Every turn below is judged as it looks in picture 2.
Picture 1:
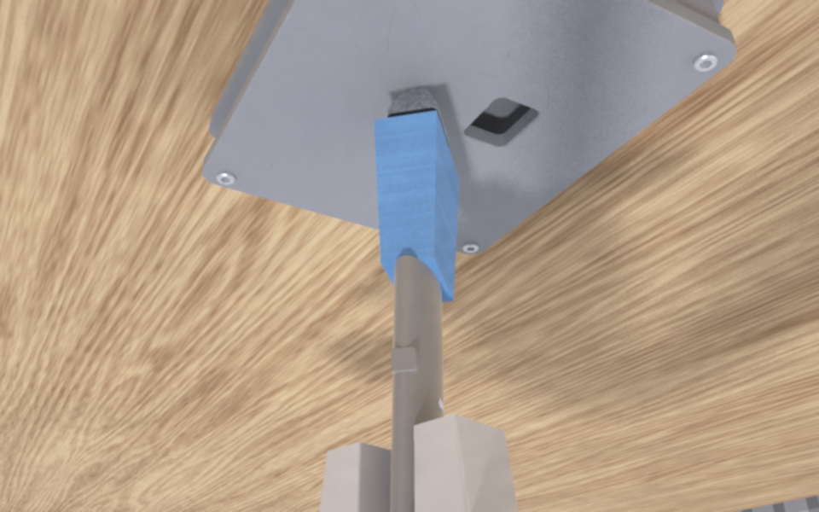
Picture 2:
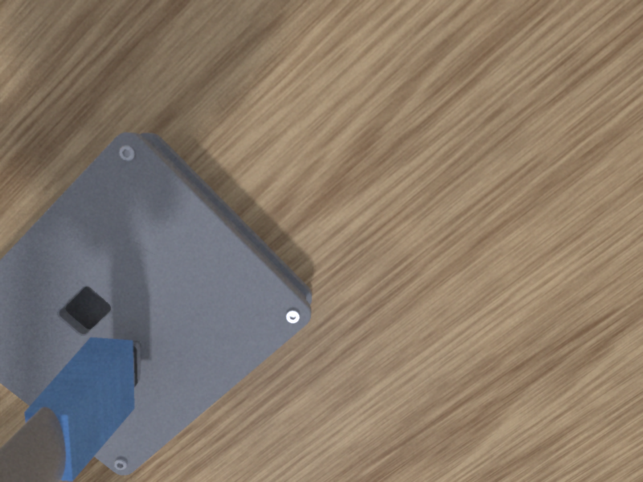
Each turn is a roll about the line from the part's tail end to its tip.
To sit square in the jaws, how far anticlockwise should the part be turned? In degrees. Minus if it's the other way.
31
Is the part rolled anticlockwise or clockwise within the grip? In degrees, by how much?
clockwise, 31°
